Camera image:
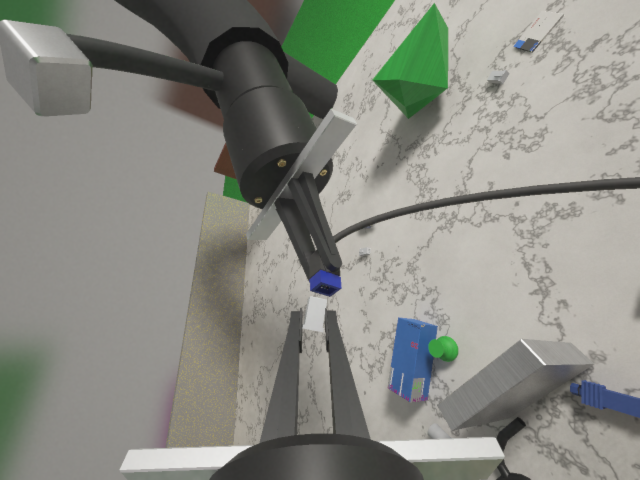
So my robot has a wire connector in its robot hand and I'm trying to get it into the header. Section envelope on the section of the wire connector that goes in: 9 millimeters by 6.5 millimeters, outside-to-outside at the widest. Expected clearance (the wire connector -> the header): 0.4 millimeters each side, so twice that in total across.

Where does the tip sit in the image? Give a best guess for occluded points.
(317, 298)

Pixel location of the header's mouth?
(325, 289)

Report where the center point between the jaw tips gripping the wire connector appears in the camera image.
(313, 313)

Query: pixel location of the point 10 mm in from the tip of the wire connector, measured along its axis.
(314, 317)

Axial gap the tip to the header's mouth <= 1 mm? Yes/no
no

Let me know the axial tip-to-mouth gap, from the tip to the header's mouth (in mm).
5.8 mm

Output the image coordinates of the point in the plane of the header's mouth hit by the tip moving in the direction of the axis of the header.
(317, 288)

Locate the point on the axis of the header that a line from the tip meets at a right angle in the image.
(326, 299)

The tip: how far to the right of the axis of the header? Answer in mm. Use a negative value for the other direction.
-4.4

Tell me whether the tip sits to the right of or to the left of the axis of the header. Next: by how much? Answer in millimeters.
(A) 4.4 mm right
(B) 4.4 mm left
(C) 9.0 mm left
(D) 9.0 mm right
B

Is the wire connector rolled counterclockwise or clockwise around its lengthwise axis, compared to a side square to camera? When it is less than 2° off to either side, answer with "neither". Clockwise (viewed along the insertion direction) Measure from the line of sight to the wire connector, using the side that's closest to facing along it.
clockwise

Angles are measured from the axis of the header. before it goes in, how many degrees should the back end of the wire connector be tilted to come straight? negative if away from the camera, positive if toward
+22°

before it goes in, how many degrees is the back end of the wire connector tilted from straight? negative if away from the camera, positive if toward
-22°
